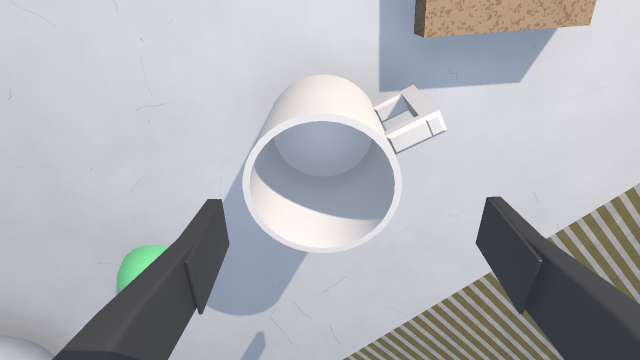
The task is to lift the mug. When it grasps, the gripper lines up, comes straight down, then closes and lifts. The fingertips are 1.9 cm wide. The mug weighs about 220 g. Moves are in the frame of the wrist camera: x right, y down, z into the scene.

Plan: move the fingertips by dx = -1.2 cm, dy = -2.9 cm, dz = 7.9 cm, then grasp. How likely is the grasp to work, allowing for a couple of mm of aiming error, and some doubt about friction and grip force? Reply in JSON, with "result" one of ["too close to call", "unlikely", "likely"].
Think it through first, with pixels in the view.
Open fingertips: [242, 155] and [395, 153]
Their height above the table: 5.4 cm
Way in: clear.
The fingers overlap it by 3.5 cm from their tips.
Width at the pads: 7.7 cm
Once gripped, the pads press on it head-on.
Weight: about 220 g
Center of mass: [331, 146], 0.8 cm horizontally from the middle of where it's gripped
The pads can hold that.
Answer: {"result": "likely"}
